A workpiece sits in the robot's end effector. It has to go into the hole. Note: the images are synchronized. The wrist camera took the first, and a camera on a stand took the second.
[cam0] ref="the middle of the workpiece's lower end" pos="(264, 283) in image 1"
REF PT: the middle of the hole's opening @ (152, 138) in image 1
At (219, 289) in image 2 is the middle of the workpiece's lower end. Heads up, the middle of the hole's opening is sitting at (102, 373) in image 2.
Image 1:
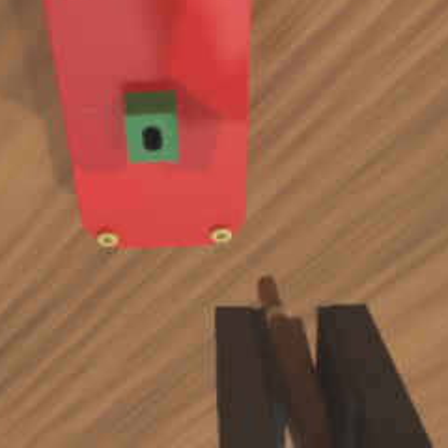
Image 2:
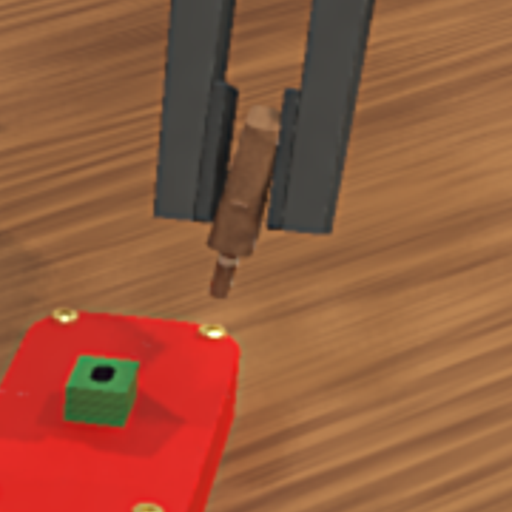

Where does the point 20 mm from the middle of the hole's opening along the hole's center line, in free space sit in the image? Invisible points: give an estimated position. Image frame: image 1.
(154, 227)
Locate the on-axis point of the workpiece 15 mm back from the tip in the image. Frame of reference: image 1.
(291, 370)
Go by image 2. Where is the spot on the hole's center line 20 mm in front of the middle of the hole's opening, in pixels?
(110, 257)
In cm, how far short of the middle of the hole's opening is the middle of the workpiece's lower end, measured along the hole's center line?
2.22 cm
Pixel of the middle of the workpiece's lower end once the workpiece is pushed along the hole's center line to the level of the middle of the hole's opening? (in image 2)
(208, 422)
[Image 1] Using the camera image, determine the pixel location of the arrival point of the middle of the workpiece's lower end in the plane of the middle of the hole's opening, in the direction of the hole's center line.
(250, 183)
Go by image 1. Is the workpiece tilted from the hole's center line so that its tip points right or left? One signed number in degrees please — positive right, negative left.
-9
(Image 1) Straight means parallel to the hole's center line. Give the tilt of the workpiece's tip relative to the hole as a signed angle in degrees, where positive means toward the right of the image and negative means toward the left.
-9°
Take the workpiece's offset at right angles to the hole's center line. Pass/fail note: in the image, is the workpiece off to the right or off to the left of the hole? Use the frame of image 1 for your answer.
Off to the right
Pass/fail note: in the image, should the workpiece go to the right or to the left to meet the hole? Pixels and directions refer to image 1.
To the left
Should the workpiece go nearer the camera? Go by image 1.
Yes
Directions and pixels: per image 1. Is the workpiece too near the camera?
No
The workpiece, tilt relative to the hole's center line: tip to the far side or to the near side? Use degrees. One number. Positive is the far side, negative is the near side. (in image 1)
-6
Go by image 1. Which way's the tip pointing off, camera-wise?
Toward the camera.
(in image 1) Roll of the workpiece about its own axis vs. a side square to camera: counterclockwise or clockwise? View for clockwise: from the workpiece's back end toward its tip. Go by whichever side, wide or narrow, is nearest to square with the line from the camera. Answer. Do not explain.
Clockwise
